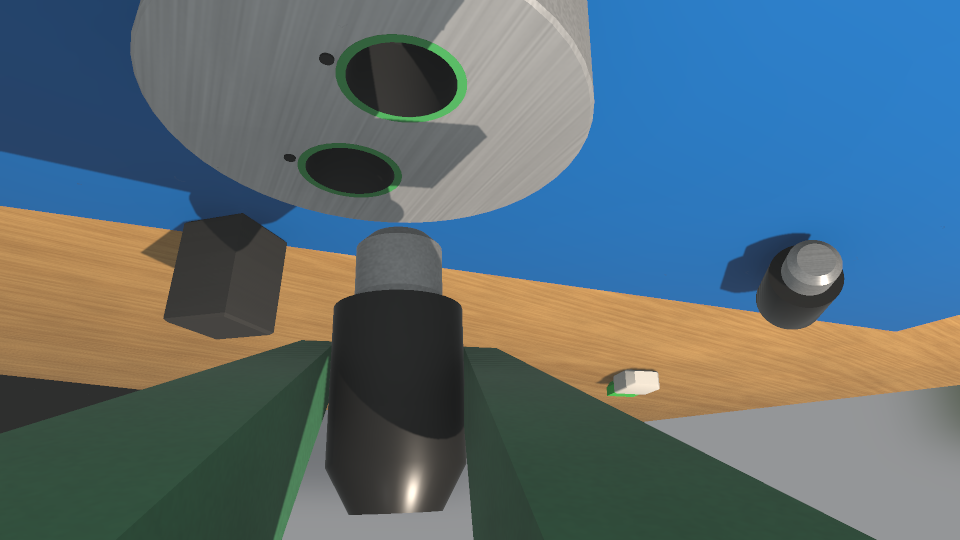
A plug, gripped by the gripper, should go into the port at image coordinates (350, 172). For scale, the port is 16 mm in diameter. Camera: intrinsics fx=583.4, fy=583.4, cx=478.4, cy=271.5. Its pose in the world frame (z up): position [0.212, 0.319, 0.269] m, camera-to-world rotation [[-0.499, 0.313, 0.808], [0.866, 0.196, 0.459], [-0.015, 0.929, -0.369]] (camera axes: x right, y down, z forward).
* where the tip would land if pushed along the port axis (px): x=403, y=190
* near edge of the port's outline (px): x=350, y=148
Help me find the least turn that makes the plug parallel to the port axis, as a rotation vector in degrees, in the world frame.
[3, 1, 0]
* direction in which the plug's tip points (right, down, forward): [-0.04, -0.93, 0.36]
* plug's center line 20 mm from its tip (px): x=398, y=343
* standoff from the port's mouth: 10 mm
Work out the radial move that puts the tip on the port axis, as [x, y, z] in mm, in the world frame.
[-1.2, -10.9, 0.0]
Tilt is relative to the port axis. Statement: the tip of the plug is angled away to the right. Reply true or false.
false
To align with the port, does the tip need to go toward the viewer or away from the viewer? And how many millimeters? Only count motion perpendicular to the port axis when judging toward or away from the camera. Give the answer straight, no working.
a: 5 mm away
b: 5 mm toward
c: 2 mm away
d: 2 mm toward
b
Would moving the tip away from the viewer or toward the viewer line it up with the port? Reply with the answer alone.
toward
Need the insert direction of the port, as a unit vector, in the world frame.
[0.00, 0.00, -1.00]
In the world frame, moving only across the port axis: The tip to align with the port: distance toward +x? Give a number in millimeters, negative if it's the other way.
-1
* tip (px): x=399, y=239
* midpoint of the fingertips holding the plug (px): x=399, y=363
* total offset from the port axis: 11 mm
